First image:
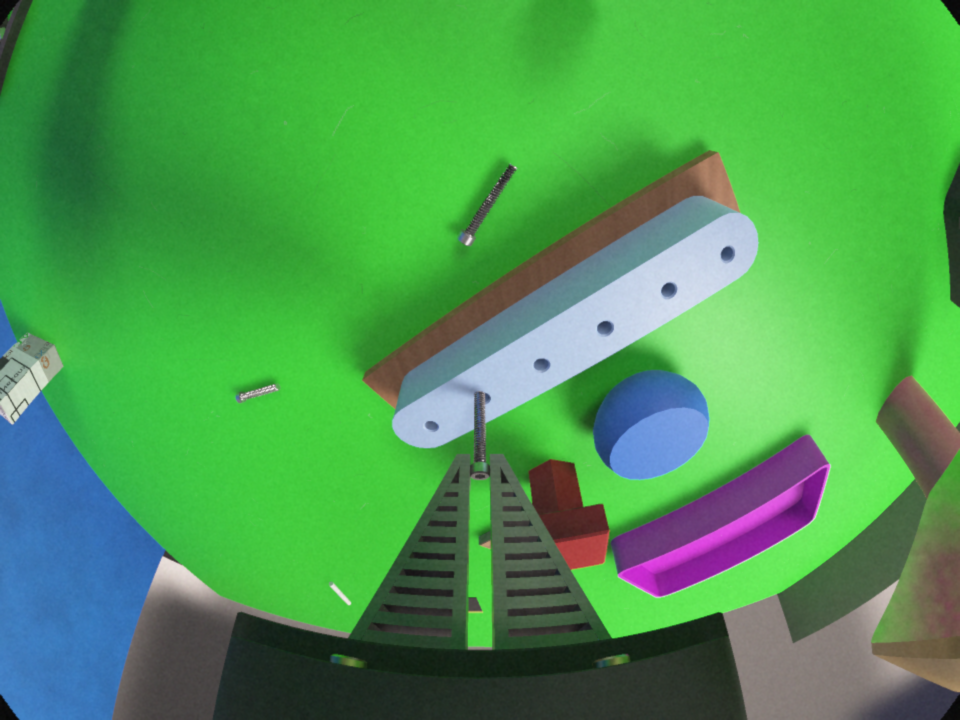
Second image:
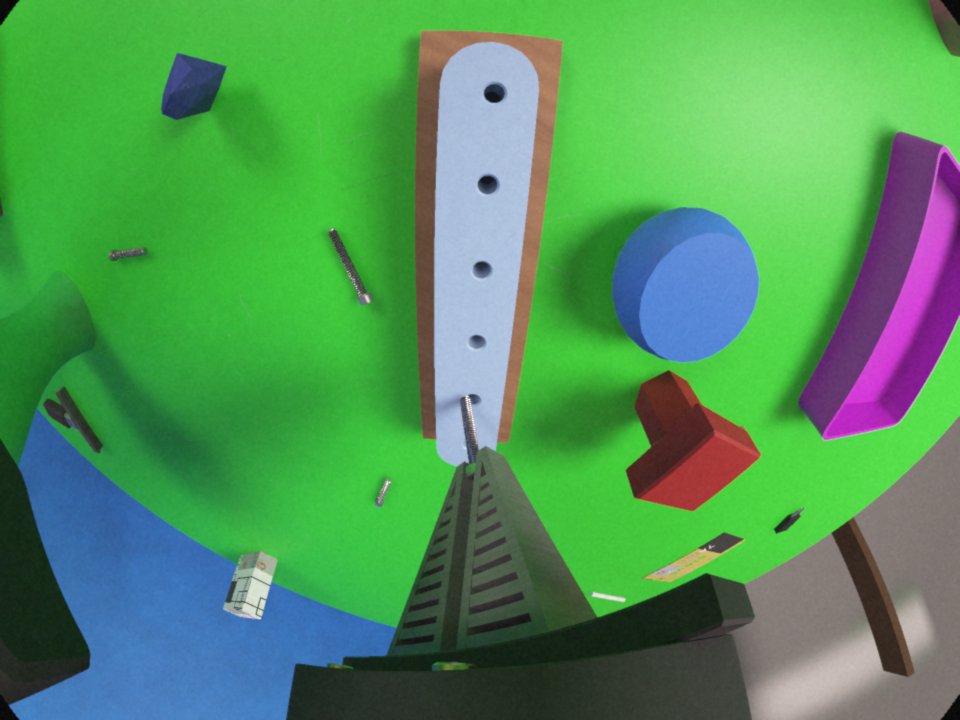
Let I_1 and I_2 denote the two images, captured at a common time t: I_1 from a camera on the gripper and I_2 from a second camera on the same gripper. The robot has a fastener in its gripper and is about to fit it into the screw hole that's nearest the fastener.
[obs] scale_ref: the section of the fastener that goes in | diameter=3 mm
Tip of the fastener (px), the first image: (479, 393)
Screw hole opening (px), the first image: (482, 398)
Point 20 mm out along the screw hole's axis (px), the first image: (482, 456)
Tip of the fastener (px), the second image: (465, 399)
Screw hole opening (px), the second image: (472, 400)
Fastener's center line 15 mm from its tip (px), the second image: (471, 444)
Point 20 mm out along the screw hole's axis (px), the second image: (471, 457)
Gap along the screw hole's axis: 0.4 mm
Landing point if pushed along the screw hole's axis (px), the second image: (465, 398)
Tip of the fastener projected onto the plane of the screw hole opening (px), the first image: (479, 392)
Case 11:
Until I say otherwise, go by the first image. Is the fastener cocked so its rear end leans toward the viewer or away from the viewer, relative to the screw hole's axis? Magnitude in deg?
10° away
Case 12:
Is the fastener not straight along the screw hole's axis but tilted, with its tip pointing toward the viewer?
Yes
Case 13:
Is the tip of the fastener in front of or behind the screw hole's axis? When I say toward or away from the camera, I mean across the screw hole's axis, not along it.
In front
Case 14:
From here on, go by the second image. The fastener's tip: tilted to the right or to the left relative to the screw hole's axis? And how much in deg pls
8° left
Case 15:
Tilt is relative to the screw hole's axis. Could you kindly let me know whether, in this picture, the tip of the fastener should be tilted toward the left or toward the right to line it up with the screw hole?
The tip should be tilted toward the right.
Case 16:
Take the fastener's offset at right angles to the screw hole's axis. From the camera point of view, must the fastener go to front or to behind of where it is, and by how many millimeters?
To behind, 0.7 mm
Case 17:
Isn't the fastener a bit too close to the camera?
Yes
